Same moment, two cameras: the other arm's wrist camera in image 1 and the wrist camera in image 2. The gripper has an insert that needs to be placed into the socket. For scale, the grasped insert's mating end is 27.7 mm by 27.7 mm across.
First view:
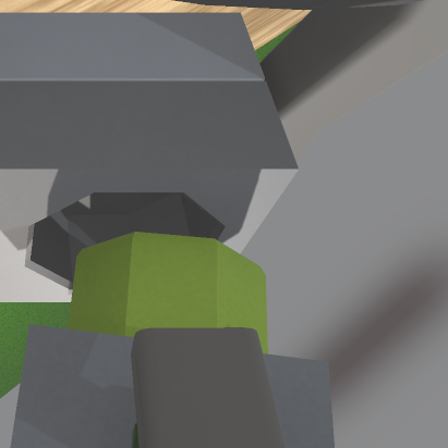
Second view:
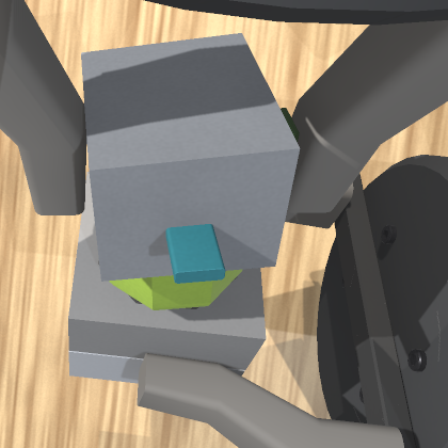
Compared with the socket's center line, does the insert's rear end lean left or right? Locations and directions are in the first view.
left
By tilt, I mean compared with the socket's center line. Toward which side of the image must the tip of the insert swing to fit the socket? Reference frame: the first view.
Left
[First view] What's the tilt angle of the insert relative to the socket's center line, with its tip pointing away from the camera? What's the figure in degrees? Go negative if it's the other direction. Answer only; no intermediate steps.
-4
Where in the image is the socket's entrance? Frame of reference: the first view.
(119, 247)
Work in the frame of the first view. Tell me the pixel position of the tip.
(164, 270)
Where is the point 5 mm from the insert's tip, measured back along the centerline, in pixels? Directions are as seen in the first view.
(163, 299)
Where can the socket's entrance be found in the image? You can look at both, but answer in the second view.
(167, 247)
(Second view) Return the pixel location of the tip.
(171, 261)
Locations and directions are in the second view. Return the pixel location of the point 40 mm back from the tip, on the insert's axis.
(174, 102)
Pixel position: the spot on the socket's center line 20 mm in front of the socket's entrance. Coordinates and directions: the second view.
(180, 193)
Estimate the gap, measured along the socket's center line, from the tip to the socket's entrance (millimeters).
4.6 mm
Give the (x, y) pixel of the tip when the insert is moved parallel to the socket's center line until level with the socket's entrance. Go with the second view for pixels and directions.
(168, 271)
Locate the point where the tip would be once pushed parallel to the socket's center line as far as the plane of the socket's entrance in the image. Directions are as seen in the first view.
(160, 246)
